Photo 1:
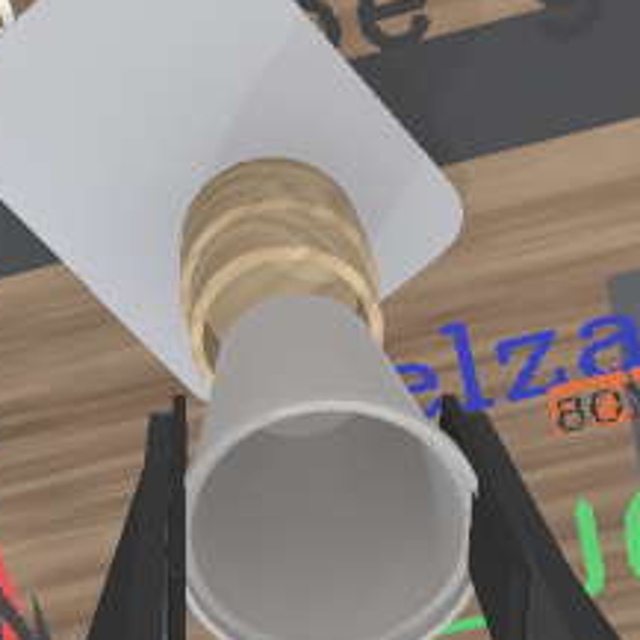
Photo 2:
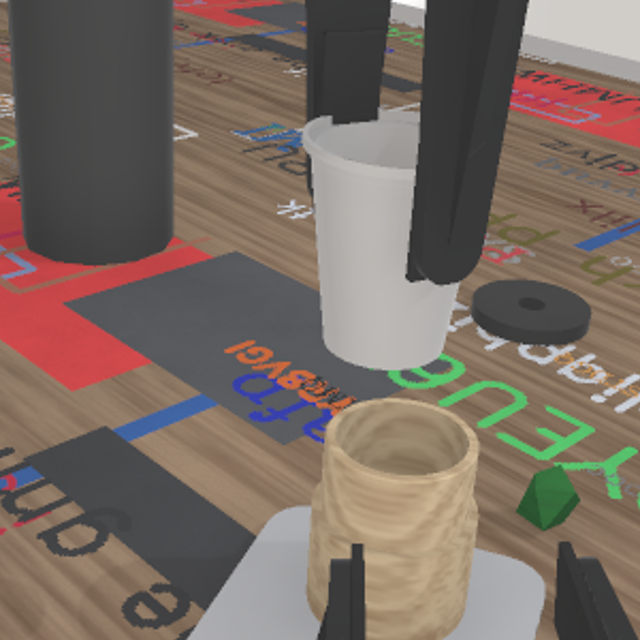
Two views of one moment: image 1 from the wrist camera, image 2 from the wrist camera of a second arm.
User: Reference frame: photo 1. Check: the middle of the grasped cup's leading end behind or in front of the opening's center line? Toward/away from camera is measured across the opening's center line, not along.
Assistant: In front

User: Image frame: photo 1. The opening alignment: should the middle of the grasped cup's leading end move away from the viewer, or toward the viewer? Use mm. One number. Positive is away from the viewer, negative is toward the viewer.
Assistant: 8
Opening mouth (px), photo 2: (402, 437)
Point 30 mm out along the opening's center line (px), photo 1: (301, 425)
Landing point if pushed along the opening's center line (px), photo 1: (285, 297)
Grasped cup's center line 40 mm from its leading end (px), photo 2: (399, 156)

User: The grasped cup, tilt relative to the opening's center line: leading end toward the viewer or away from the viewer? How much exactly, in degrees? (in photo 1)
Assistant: 0°

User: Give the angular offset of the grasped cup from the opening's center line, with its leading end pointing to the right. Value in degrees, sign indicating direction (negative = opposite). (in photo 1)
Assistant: 0
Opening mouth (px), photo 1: (286, 336)
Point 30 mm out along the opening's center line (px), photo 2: (414, 316)
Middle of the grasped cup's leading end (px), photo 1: (298, 367)
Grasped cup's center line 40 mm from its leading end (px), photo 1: (326, 523)
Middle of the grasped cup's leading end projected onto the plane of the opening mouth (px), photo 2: (373, 445)
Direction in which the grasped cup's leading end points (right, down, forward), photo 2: [-0.07, 0.89, 0.44]
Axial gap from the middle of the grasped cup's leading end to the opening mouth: 26 mm
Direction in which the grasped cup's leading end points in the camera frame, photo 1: [0.00, -0.30, 0.95]
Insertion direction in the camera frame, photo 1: [0.00, -0.30, 0.95]
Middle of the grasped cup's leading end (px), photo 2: (383, 340)

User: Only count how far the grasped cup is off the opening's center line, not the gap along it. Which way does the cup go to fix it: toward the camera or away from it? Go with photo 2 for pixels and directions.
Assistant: Away from the camera, 5 mm.
